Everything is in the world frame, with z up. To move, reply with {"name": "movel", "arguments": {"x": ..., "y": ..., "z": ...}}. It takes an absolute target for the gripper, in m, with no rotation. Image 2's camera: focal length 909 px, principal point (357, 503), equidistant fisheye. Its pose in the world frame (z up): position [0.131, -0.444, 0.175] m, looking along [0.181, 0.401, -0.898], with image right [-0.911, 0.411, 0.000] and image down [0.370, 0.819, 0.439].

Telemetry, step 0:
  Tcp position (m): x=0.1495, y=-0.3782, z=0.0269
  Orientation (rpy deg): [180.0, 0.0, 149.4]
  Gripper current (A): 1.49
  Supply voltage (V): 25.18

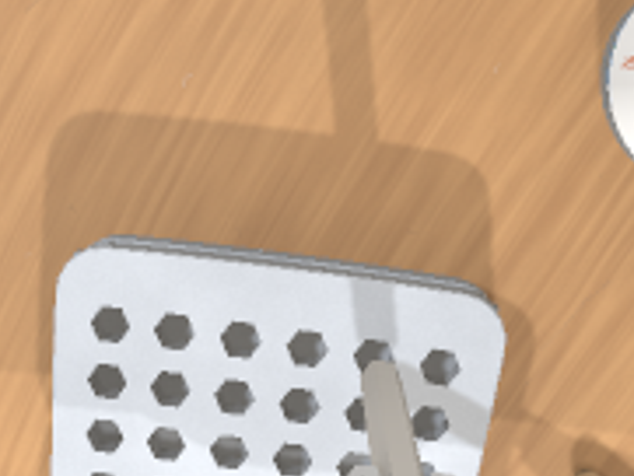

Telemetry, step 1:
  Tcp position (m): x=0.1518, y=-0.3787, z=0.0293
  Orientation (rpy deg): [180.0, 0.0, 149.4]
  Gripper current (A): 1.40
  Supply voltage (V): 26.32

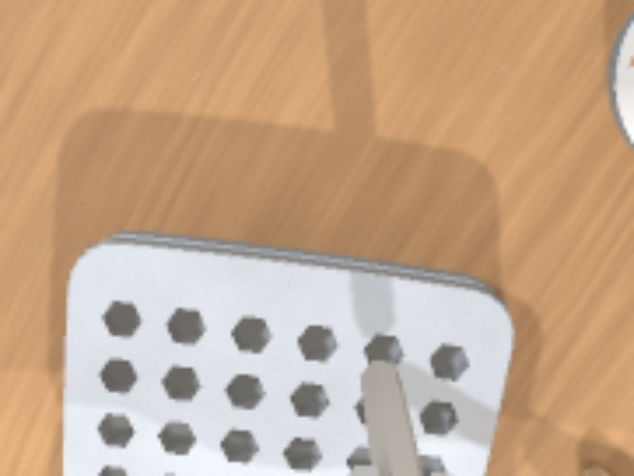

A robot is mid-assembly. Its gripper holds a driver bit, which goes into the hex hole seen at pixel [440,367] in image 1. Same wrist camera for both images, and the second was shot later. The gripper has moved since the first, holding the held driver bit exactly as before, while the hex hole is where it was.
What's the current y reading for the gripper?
-0.3787
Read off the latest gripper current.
1.40 A
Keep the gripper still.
{"name": "movel", "arguments": {"x": 0.1518, "y": -0.3787, "z": 0.0293}}
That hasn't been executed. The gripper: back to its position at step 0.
{"name": "movel", "arguments": {"x": 0.1495, "y": -0.3782, "z": 0.0269}}
